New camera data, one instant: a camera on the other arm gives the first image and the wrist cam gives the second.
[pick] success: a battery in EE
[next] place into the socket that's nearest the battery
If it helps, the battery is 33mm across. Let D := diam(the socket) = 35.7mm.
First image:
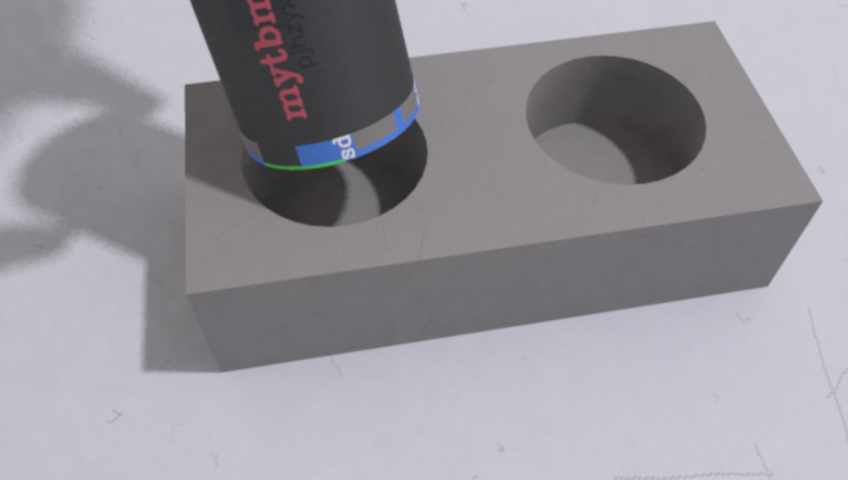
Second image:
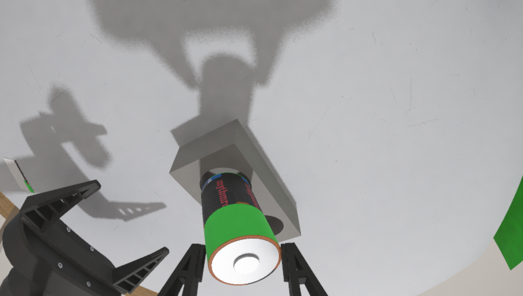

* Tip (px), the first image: [333, 123]
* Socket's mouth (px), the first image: [335, 152]
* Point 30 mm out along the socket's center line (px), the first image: [318, 27]
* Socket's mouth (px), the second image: [225, 187]
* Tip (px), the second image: [226, 194]
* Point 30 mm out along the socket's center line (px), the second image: [221, 223]
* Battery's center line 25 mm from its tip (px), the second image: [232, 216]
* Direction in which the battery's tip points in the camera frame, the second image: [-0.27, -0.31, 0.91]
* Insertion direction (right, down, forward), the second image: [-0.03, -0.59, 0.81]
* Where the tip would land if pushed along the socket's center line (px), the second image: [226, 187]
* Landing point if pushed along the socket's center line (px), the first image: [336, 148]
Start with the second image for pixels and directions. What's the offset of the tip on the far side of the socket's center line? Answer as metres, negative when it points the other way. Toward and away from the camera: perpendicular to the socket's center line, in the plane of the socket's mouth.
-0.0003
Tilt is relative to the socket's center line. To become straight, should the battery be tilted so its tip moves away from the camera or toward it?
It should be tilted so its tip moves toward the camera.
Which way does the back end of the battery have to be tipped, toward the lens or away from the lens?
Away from the lens
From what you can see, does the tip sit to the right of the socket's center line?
Yes
